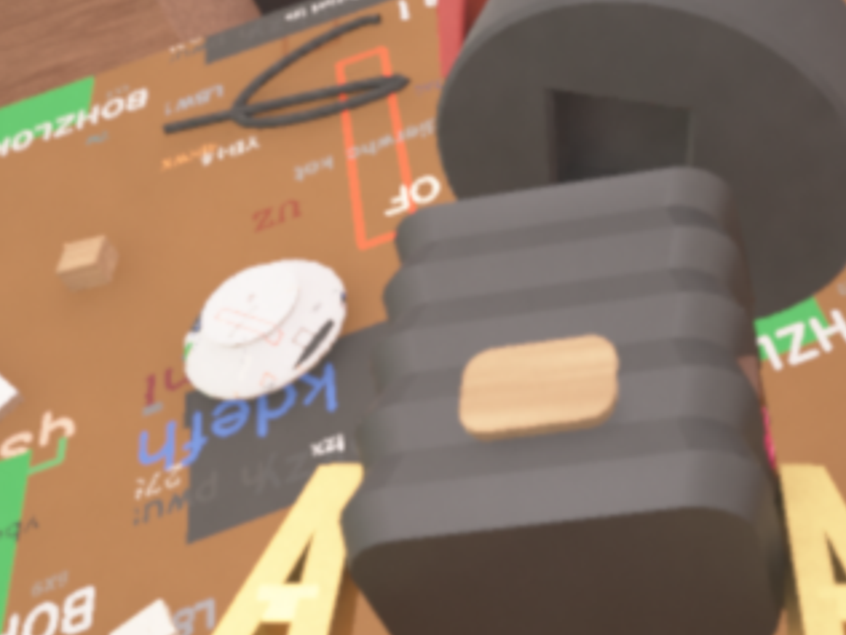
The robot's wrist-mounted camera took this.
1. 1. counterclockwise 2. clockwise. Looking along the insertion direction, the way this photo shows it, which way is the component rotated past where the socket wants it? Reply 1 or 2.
1
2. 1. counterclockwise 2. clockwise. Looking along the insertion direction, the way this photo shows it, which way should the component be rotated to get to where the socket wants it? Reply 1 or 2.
2
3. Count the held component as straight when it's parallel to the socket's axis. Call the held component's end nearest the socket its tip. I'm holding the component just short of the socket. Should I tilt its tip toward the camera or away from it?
Toward the camera.
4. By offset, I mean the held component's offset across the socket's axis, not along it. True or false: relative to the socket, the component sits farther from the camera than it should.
False
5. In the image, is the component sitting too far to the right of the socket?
No
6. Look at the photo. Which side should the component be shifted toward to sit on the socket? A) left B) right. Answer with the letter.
B
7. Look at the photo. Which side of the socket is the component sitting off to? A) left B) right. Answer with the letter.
A
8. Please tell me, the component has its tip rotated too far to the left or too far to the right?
Too far to the left.
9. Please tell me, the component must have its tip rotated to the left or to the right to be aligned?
To the right.
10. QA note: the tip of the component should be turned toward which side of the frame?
Right
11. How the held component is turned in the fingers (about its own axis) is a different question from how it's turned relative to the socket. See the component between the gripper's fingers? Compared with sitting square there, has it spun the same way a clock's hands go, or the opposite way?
It has spun the opposite way to a clock's hands, by 11.8°.
